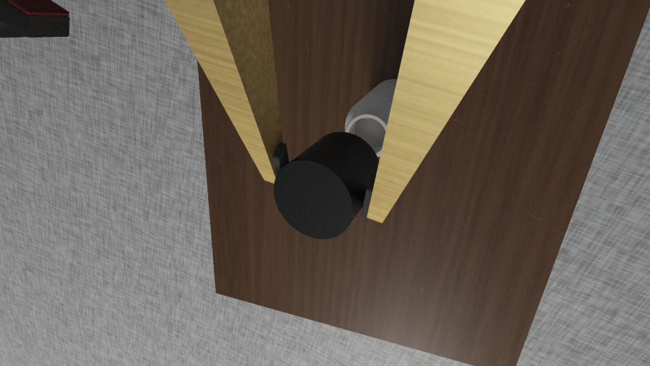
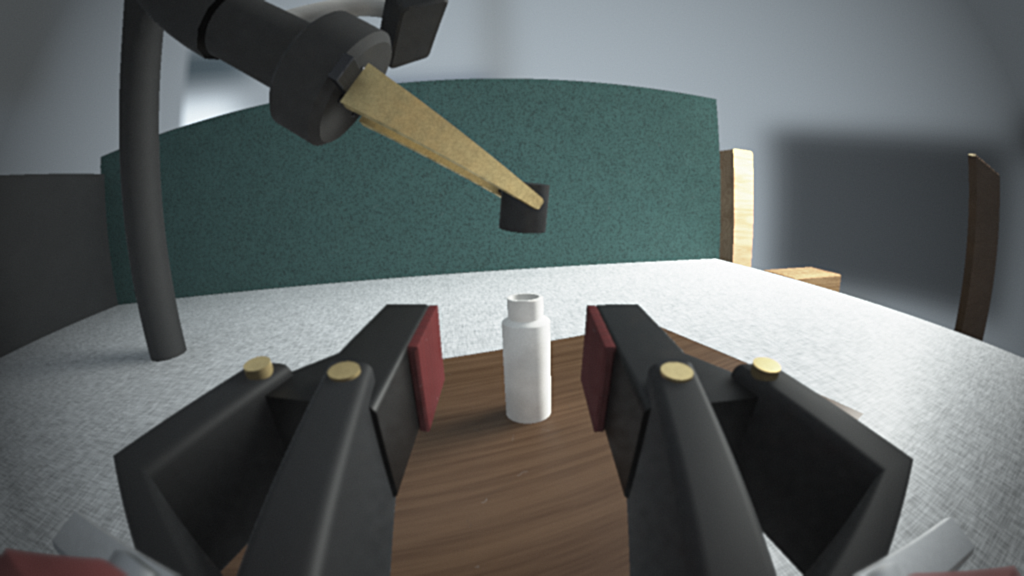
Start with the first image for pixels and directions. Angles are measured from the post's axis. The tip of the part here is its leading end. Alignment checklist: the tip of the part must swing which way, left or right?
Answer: left
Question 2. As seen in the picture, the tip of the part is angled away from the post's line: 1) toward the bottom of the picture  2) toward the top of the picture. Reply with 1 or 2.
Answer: 2
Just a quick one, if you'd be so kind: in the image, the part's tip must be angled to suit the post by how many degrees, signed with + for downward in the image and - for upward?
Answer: +4°
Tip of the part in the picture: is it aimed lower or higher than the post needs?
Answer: higher
